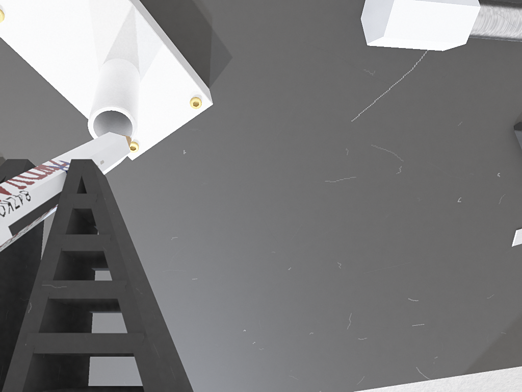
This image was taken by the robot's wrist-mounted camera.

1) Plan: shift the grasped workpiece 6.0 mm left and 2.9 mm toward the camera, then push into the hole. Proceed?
No. Tilt the grasped workpiece's rear end 15° right and 18° away from the camera, pivoting on its leading end. Then make that move, and slide it straight in.
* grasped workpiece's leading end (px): (130, 137)
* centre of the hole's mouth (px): (113, 127)
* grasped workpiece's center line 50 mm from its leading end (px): (70, 174)
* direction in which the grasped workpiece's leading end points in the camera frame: [0.00, -0.30, 0.95]
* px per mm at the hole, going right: 3.2
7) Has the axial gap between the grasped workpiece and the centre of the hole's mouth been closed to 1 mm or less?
yes
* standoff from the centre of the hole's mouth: 0.3 mm
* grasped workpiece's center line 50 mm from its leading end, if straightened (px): (123, 237)
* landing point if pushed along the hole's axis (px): (130, 137)
